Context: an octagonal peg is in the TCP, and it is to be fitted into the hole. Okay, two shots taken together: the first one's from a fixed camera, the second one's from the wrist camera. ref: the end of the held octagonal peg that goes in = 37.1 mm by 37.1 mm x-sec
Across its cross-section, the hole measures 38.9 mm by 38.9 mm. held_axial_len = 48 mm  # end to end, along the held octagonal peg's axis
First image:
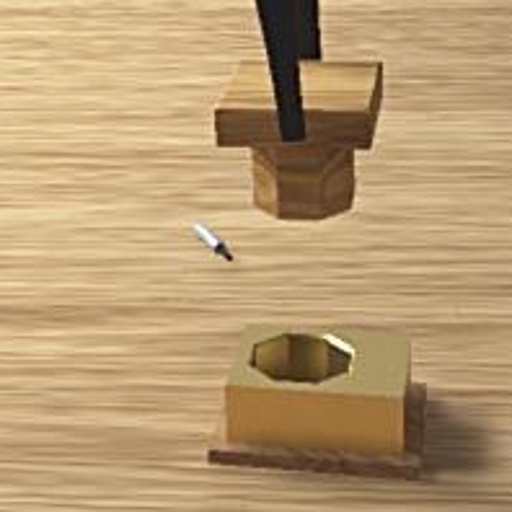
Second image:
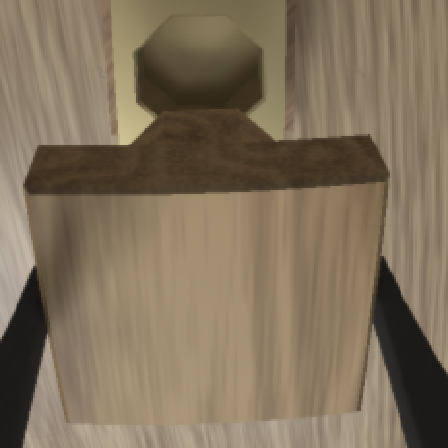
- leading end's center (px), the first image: (305, 202)
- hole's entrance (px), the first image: (301, 357)
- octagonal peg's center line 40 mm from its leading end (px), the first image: (301, 104)
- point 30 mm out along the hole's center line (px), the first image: (300, 289)
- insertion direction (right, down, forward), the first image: [0.05, 0.94, 0.34]
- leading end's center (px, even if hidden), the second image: (203, 180)
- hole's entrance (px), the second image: (200, 76)
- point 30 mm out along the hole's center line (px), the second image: (200, 118)
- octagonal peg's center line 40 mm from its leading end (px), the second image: (209, 293)
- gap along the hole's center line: 67.5 mm
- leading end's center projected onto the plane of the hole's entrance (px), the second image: (201, 70)
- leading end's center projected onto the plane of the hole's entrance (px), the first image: (306, 358)

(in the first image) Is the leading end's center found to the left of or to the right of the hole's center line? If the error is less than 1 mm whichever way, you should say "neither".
right

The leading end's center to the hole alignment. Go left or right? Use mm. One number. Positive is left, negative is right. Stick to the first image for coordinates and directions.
2.0

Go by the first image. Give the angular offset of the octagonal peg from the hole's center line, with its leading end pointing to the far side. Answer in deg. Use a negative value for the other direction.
0.9

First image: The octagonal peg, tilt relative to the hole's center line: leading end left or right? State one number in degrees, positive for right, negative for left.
1.3

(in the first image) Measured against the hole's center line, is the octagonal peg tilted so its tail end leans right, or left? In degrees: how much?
left, 1.3°
